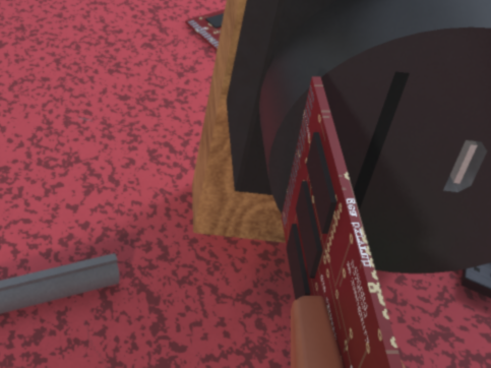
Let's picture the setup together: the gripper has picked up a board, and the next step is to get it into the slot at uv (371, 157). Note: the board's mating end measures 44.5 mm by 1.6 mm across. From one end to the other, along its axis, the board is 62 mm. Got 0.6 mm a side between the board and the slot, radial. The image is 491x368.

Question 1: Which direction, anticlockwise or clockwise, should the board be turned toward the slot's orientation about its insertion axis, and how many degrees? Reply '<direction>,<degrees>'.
clockwise,5

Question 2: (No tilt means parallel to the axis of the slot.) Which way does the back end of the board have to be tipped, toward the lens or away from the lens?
Toward the lens

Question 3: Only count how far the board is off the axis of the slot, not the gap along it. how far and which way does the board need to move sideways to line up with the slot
14.2 mm right

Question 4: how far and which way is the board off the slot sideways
14.2 mm left

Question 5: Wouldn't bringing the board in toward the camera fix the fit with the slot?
No

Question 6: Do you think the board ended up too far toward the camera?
Yes

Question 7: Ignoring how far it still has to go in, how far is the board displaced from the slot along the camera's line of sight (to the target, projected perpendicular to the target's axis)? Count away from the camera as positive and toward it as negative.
-9.3 mm
